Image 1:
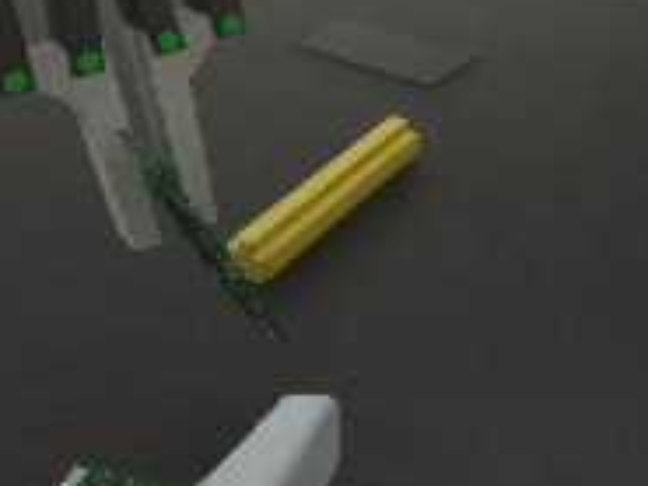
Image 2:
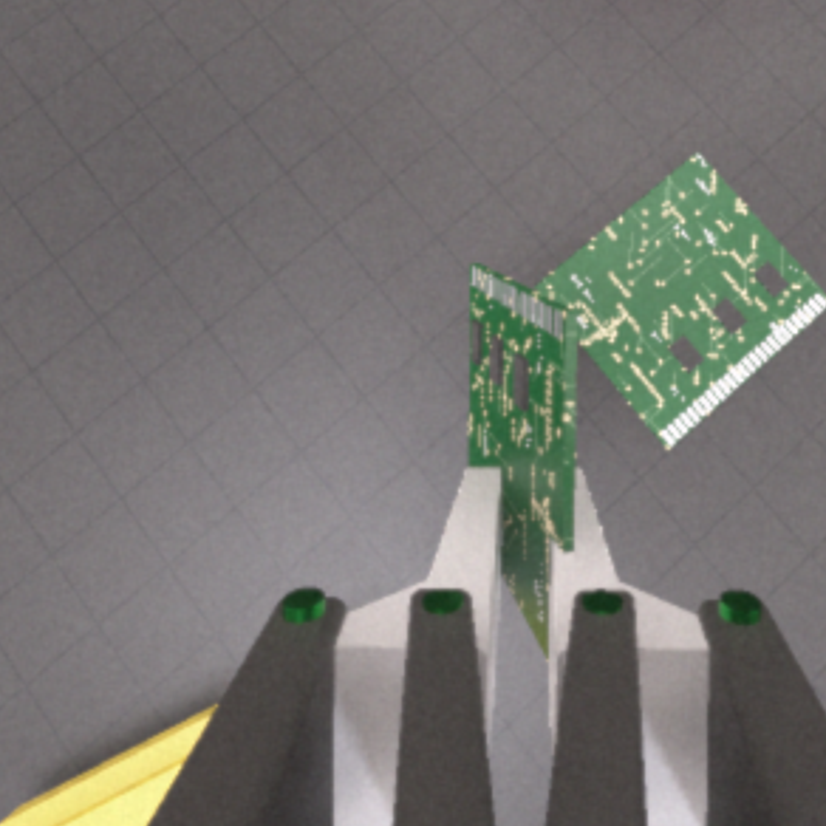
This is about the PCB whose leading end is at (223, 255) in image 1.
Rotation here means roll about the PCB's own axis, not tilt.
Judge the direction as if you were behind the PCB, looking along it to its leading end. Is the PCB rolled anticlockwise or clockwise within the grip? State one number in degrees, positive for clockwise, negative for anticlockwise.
17

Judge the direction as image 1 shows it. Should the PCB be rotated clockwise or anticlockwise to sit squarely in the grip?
Clockwise

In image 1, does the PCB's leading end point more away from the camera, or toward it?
Toward
